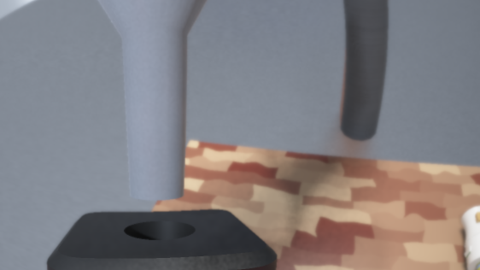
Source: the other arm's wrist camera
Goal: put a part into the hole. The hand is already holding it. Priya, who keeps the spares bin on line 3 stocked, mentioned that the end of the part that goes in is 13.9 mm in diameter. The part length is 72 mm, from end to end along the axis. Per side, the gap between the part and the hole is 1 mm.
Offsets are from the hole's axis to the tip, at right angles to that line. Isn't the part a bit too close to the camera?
Yes
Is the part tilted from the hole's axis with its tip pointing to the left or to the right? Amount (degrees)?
0 degrees
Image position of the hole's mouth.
(159,229)
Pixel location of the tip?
(156,195)
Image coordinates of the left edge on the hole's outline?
(124,229)
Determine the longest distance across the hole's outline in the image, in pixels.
71
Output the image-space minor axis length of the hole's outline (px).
19
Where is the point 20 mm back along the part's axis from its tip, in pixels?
(155,98)
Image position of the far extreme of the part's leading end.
(157,190)
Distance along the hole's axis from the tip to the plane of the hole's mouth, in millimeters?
9 mm
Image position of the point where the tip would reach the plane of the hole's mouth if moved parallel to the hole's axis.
(157,236)
